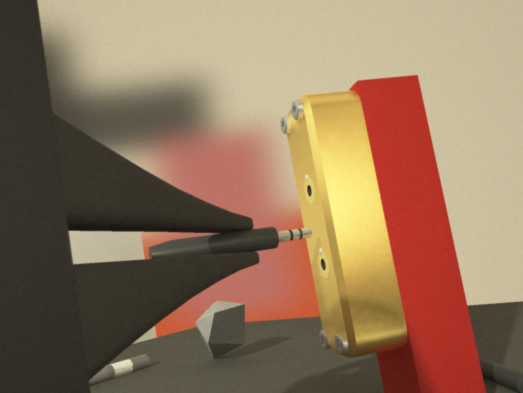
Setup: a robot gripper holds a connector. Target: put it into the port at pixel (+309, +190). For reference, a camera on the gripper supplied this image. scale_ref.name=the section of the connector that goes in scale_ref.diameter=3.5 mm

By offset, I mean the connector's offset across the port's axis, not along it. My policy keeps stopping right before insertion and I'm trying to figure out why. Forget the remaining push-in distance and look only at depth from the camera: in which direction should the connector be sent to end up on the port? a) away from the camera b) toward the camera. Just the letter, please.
a

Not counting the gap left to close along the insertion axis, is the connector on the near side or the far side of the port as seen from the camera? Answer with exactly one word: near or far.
near

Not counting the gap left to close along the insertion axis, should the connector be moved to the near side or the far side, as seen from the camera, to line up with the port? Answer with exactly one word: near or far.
far

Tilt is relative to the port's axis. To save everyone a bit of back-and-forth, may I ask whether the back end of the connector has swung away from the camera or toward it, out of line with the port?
Toward

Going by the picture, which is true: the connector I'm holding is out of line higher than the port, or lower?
lower

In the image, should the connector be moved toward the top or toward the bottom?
Top

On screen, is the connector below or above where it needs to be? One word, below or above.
below
